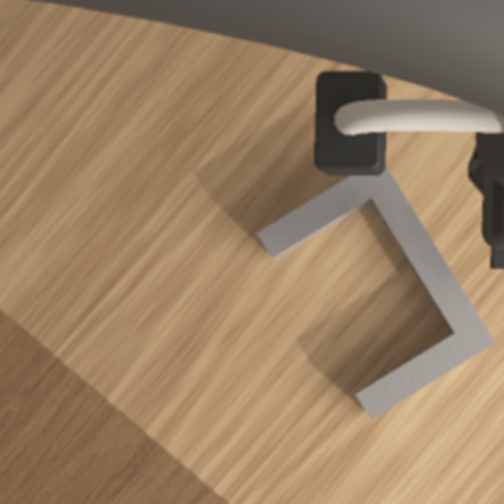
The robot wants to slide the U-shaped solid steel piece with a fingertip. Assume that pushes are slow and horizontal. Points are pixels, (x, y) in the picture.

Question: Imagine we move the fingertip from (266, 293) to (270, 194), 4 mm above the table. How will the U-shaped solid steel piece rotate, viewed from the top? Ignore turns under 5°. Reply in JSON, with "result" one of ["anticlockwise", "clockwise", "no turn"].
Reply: {"result": "clockwise"}
